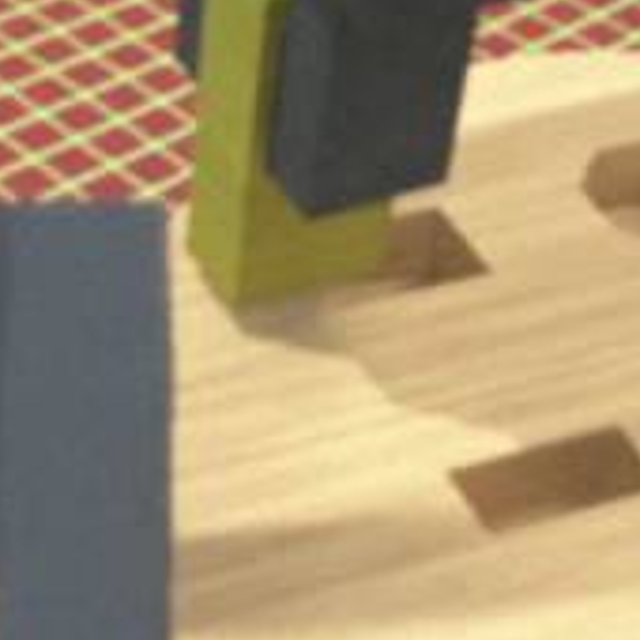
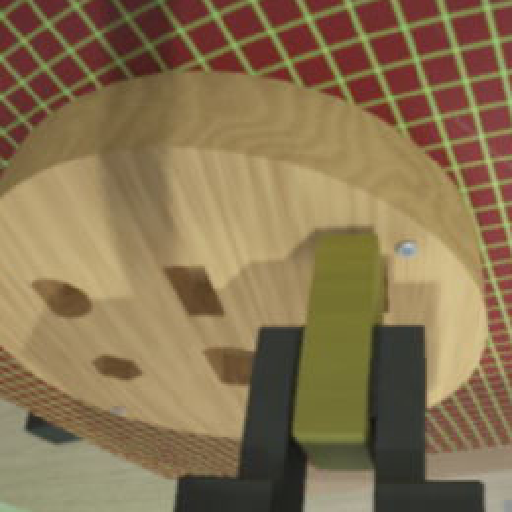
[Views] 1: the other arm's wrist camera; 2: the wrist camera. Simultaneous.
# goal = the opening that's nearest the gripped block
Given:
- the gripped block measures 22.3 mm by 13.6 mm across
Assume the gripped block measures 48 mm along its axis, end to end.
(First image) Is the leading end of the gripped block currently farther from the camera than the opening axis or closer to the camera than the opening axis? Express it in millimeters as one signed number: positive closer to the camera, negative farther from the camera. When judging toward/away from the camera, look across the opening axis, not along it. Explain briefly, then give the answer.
The first image: leading end at [283, 262], opening at [385, 256]
The second image: leading end at [354, 263], opening at [358, 288]
Let g be the gap along the axis, d the offset away from the first image's camera, and s the offset to the right in the first image
s ≈ -13.4 mm
In the first image it looks -2.5 mm out along the axis: 0.79 g + 0.61 d + 0.02 s = -2.5
In the second image it looks -1.3 mm across the axis (right is positive): 0.9 d - 0.44 s = -1.3
Solving: g = 3.3 mm, d = -8.0 mm
Answer: 8.0
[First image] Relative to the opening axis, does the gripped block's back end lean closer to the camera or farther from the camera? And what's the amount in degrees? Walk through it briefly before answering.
If it were straight, the gripped block would be seen about 52° from end-on
It's seen about 50° from end-on
Its back end leans 52 - 50 = 2° closer to the camera, so its leading end points farther from the camera
Answer: 2° closer
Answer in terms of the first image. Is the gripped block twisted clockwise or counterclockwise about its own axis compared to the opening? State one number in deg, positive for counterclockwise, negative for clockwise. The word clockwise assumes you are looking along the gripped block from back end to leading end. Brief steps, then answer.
Across its leading end, its midline runs from [210, 282] to [353, 242]
Matched to the opening, that would run from [208, 279] to [355, 245]
So it's rolled about 4° counterclockwise
Answer: 4
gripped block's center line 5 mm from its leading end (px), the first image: [286, 232]
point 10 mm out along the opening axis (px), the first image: [394, 197]
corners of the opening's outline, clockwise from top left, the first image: [278, 240], [438, 205], [493, 273], [329, 311]
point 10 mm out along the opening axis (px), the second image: [357, 320]
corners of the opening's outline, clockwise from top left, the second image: [323, 261], [387, 260], [388, 313], [332, 313]
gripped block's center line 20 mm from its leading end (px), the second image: [347, 335]
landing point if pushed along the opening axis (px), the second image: [354, 252]
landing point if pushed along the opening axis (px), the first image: [281, 281]
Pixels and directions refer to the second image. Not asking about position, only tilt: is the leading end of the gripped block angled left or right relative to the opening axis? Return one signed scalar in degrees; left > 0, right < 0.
-2
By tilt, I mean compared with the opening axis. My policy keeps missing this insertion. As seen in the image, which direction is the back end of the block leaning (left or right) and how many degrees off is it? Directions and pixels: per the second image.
Left, 2 degrees
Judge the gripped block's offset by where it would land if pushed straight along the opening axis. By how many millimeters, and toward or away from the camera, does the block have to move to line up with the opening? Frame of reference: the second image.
15.5 mm away from the camera.
